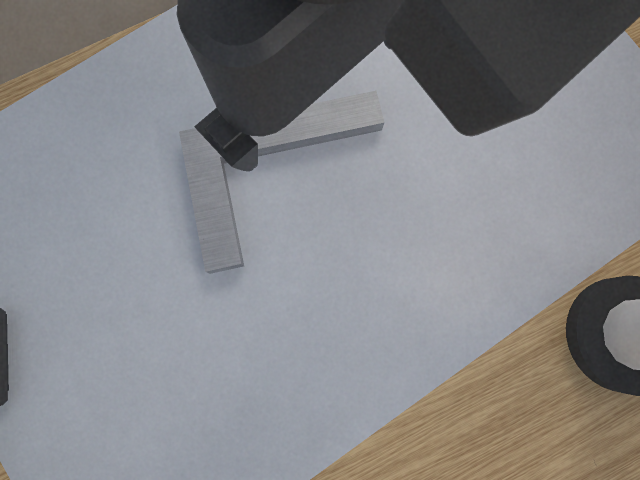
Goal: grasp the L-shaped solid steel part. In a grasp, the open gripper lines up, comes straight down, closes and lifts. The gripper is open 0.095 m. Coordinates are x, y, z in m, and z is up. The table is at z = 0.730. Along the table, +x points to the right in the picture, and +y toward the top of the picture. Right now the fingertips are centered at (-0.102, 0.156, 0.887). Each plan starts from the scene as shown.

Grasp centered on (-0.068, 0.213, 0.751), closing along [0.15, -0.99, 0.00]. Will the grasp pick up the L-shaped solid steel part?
No

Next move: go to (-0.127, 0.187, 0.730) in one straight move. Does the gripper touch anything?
Yes.

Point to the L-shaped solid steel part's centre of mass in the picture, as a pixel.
(259, 160)
